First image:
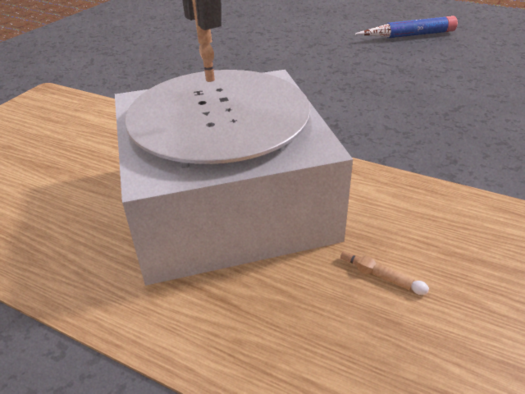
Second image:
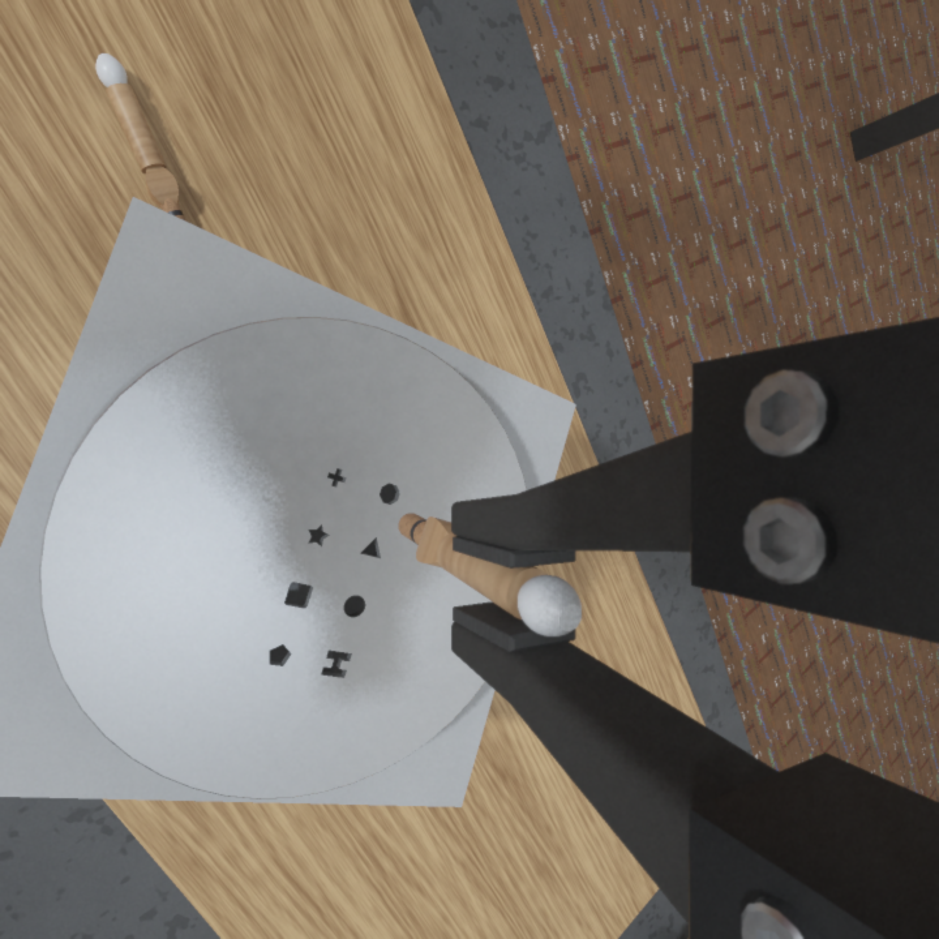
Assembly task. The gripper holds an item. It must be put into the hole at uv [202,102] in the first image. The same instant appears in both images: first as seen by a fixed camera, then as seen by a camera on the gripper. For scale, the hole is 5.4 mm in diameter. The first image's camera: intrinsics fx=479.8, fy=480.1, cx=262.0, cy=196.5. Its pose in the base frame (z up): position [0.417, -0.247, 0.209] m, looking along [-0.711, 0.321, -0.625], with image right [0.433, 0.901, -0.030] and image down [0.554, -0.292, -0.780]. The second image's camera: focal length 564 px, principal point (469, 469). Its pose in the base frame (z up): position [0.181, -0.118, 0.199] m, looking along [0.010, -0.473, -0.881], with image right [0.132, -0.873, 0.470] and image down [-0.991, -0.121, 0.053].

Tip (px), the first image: (210, 80)
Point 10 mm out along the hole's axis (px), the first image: (200, 88)
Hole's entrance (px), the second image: (354, 606)
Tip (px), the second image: (409, 524)
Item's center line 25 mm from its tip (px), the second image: (463, 555)
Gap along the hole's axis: 25.9 mm
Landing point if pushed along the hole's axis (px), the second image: (370, 510)
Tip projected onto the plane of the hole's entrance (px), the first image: (214, 119)

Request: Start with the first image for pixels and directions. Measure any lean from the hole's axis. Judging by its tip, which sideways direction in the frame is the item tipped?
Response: Right

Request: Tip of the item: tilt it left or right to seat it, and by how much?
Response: Left by 2°

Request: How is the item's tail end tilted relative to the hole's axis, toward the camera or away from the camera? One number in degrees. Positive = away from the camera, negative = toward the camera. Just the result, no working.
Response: 4

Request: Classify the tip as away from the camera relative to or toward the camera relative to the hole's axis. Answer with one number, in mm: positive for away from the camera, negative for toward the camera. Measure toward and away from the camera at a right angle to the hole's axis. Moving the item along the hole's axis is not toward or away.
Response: -23.5

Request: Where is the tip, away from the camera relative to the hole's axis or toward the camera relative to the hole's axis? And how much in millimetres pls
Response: 23.5 mm toward
